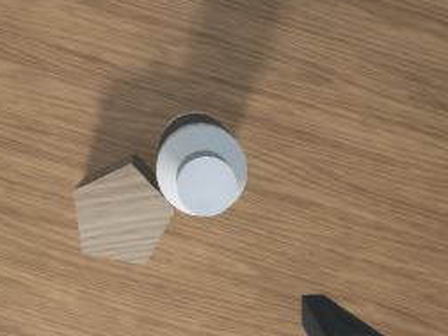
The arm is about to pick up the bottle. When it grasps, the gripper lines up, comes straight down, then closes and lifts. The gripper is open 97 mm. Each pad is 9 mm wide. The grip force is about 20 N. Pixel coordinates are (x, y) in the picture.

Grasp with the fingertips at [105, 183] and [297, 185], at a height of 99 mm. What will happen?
It's held firmly, and lifts cleanly.
